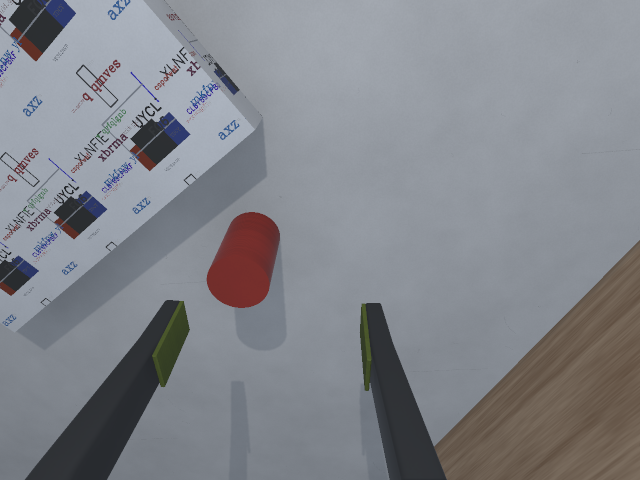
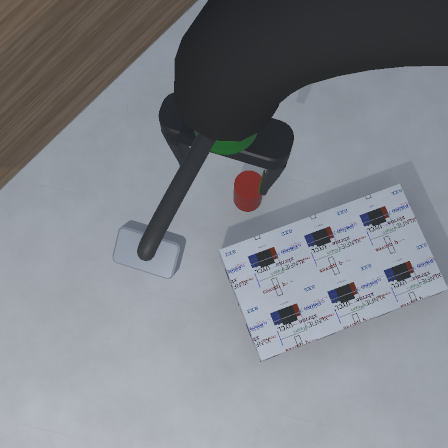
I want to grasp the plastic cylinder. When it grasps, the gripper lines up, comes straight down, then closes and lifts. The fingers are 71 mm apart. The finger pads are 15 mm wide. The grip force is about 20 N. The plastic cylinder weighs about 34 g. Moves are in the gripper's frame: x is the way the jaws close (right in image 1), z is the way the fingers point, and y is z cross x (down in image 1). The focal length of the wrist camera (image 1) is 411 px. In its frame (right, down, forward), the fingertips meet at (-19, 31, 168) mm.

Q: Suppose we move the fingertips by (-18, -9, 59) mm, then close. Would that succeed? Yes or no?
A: No
